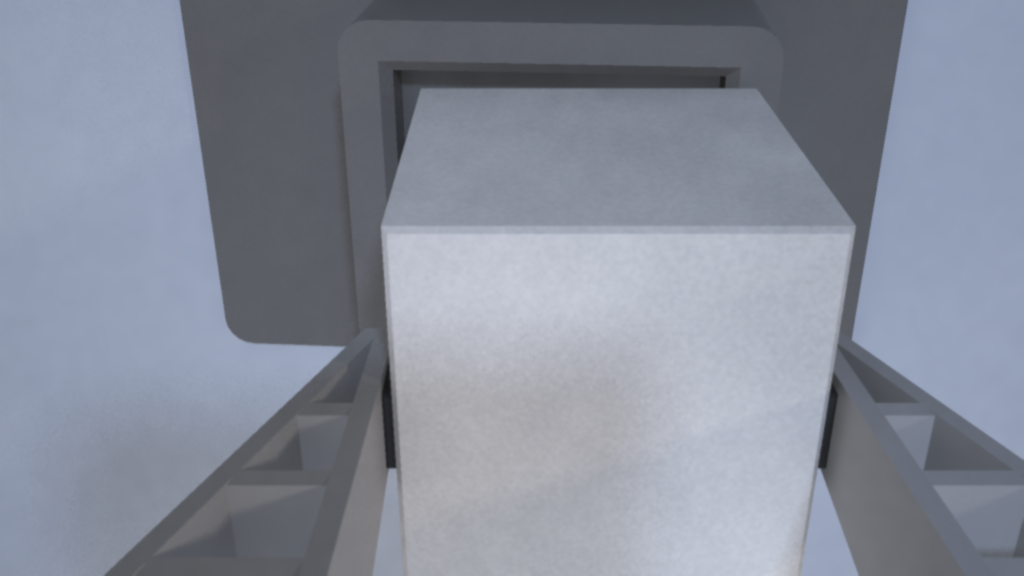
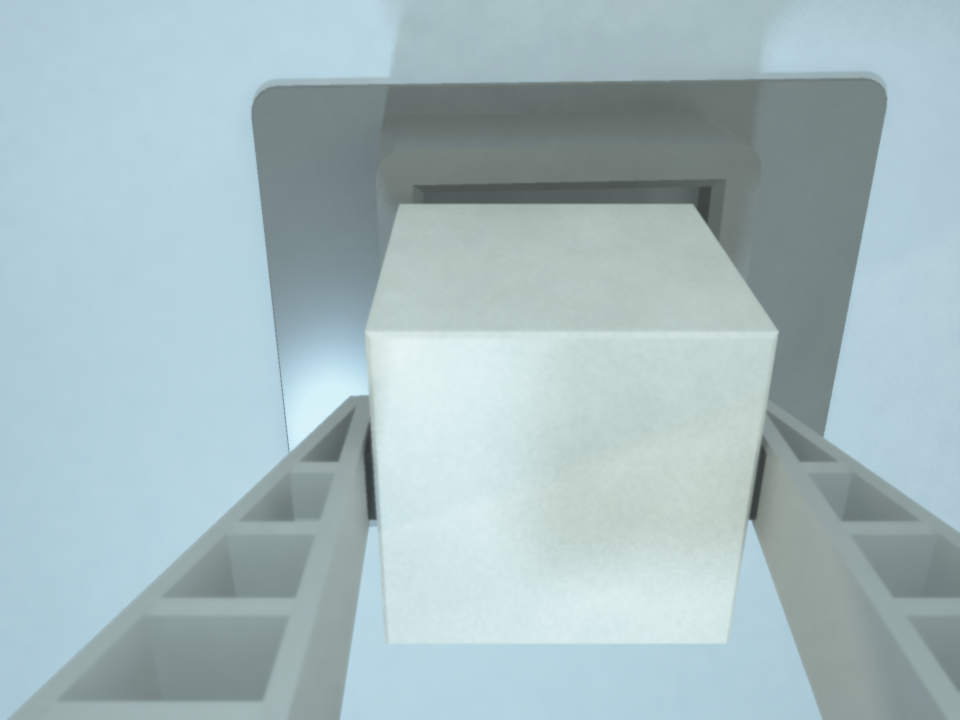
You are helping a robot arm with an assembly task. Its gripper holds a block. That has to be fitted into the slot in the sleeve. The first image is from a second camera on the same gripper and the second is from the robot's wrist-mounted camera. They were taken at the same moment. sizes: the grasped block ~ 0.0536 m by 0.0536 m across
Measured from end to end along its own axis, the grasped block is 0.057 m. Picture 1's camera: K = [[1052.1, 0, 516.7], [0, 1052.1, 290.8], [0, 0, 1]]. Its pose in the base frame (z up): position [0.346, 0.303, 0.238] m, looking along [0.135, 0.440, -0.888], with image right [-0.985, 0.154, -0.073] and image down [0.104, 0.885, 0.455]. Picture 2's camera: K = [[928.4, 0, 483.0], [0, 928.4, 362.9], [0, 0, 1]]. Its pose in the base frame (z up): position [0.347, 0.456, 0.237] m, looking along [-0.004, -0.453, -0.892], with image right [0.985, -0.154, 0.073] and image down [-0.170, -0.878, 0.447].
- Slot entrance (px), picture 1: (554, 230)
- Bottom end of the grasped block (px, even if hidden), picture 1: (583, 240)
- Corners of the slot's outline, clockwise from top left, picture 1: (390, 72), (727, 79), (700, 370), (406, 359)
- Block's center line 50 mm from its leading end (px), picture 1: (605, 397)
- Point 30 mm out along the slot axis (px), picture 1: (546, 311)
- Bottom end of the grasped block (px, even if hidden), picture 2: (541, 334)
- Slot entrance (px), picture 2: (564, 326)
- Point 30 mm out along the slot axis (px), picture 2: (591, 398)
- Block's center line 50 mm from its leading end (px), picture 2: (560, 478)
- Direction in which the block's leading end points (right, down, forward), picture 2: [0.00, -0.45, 0.89]
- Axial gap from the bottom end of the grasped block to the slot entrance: 4 mm
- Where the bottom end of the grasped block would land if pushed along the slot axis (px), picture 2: (539, 327)
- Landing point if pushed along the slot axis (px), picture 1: (584, 231)
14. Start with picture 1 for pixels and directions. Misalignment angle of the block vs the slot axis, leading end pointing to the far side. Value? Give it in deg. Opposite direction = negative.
0.4
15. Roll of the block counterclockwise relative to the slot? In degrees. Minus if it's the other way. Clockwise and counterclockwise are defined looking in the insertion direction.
0.0
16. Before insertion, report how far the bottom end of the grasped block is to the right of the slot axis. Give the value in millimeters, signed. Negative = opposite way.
5
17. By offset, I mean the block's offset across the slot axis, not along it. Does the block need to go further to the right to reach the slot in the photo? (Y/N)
N
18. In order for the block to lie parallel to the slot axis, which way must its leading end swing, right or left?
Right
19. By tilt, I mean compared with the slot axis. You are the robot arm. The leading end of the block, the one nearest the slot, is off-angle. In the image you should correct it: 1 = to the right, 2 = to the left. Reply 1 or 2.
1
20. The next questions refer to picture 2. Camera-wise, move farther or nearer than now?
Farther
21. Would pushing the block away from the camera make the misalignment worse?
No
